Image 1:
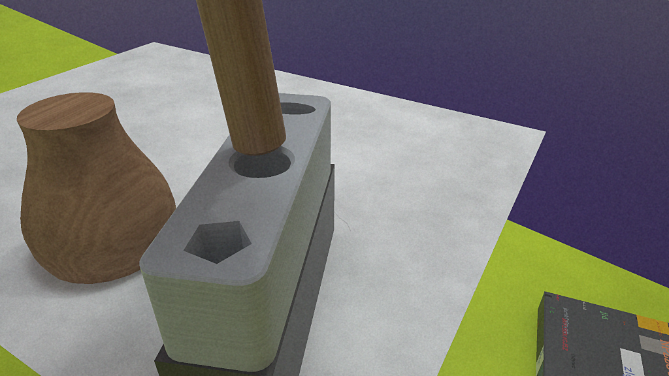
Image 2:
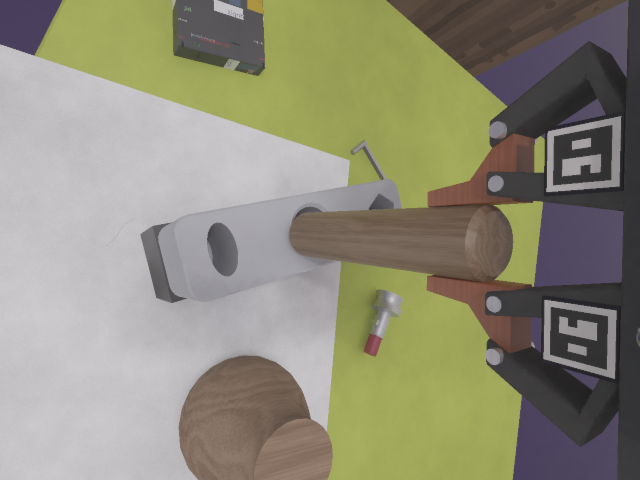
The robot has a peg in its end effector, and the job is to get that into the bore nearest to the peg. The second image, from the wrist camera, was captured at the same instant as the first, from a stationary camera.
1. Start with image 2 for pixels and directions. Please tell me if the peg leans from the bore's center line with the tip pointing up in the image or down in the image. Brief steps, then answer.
Tip at (306, 234)
50 mm back along its center line: (365, 237)
If it were straight, that would be at (364, 224)
The difference has a component of 13.0 px down in the image
At about 2.28 px/mm, that's 13.0 / 2.28 = 5.7 mm
Its tail end leans asin(5.7 / 50) = 7° that way, so its tip points up in the image
Final answer: Up
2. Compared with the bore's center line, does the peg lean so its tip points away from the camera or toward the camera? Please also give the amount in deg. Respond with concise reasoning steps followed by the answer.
Tip at (306, 234)
50 mm back along its center line: (365, 237)
If it were straight, that would be at (364, 224)
The difference has a component of 0.1 px toward the camera
At about 1.77 px/mm, that's 0.1 / 1.77 = 0.1 mm
Its tail end leans asin(0.1 / 50) = 0° that way
Final answer: 0°
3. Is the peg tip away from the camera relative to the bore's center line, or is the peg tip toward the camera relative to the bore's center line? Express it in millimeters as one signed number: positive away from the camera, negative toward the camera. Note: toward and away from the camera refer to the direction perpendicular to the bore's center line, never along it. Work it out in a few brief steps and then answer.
Image 2: tip at (306, 234), bore at (313, 227)
Image 1: tip at (260, 144), bore at (262, 160)
Let g be the gap along the axis, d the offset away from image 2's camera, and s the offset downward in image 2
s ≈ 3.0 mm
In image 2 it looks -4.5 mm out along the axis: 0.53 g + 0.85 d - 0.01 s = -4.5
In image 1 it looks 6.9 mm out along the axis: 0.86 g - 0.48 d + 0.19 s = 6.9
Solving: g = 3.3 mm, d = -7.3 mm
Final answer: -7.3
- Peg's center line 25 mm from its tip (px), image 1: (249, 91)
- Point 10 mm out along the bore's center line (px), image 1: (260, 139)
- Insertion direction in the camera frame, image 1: [-0.01, 0.83, 0.57]
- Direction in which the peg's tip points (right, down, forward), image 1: [0.10, 0.83, 0.54]
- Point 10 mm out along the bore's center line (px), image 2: (323, 225)
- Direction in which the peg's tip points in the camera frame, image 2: [-0.55, -0.04, 0.83]
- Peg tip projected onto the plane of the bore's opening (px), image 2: (303, 235)
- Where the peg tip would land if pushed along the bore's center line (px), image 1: (261, 151)
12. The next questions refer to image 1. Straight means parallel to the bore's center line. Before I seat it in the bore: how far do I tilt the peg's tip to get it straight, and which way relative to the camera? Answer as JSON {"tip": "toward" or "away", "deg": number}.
{"tip": "away", "deg": 2}
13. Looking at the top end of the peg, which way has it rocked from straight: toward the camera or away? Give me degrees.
Away from the camera, 2°
